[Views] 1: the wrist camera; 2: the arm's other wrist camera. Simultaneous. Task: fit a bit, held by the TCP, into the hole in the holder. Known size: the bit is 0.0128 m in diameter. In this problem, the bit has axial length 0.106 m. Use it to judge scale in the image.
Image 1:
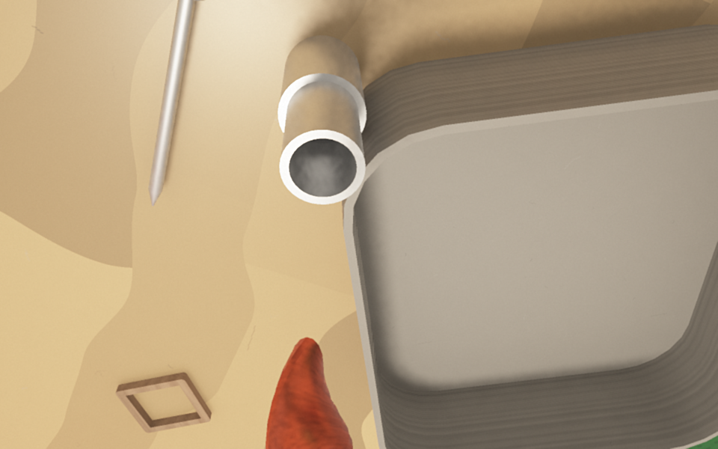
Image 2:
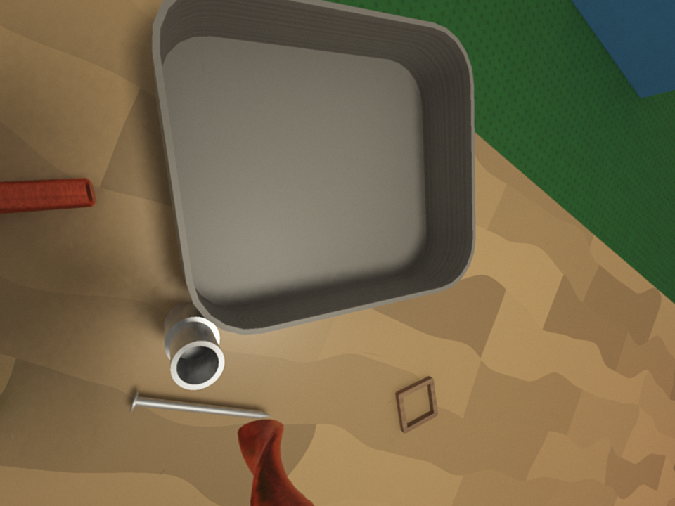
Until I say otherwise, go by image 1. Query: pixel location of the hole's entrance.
(322, 168)

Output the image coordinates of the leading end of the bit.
(306, 365)

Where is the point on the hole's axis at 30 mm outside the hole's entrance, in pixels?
(323, 253)

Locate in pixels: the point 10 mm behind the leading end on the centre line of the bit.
(308, 411)

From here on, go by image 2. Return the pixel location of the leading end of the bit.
(260, 429)

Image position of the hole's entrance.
(198, 365)

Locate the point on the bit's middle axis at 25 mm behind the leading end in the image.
(276, 489)

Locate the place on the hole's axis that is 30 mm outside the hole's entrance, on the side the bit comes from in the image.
(207, 403)

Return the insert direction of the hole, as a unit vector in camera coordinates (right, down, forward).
[-0.45, -0.11, 0.89]

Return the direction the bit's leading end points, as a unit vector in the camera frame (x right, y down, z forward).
[-0.35, -0.06, 0.94]

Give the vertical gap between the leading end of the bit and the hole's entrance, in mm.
44.5 mm

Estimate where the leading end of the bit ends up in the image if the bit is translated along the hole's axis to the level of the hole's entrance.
(232, 368)

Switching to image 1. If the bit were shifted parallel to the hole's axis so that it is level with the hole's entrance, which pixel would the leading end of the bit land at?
(310, 215)

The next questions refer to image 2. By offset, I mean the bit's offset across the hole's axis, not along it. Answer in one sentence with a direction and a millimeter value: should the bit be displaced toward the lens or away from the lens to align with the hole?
It should be displaced 6.8 mm toward the lens.

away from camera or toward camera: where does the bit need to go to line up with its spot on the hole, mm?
toward camera, 6.8 mm

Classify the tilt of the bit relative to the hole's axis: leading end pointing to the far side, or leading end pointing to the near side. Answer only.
Far side

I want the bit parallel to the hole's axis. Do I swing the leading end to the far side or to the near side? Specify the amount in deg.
Near side, 4 deg

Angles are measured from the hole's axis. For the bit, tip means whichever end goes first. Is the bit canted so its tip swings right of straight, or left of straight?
Right
